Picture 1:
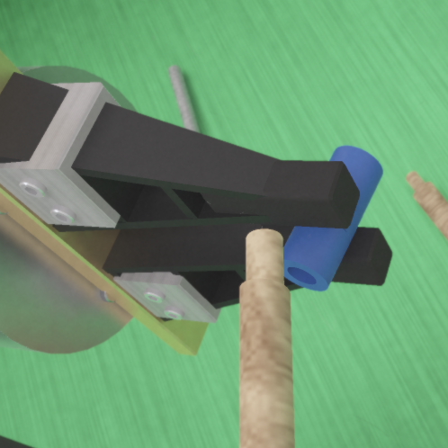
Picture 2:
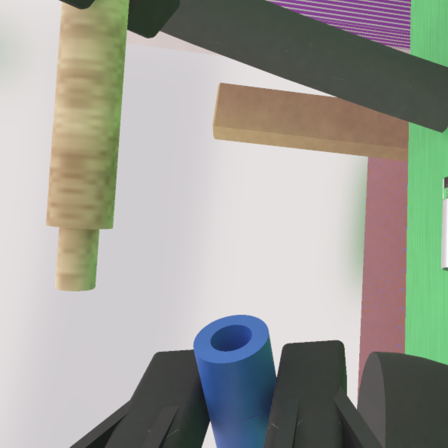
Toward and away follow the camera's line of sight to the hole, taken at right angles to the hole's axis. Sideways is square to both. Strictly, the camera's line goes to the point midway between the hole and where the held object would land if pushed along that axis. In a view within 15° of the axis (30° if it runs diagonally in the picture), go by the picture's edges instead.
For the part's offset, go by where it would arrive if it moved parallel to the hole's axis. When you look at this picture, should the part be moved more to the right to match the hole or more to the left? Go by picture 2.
right

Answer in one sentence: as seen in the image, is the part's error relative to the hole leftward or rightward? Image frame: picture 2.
Its error is leftward.

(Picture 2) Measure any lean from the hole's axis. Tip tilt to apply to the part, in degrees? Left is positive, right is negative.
-17.4°

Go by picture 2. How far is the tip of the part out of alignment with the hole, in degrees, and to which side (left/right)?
17.4 degrees, left

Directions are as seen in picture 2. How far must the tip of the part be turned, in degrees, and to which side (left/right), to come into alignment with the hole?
17.4 degrees, right

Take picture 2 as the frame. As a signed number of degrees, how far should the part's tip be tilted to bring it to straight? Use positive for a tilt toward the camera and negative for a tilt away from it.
-20.7°

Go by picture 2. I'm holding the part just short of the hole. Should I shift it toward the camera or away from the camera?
I should shift it toward the camera.

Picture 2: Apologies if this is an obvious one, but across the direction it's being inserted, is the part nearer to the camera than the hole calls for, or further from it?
further
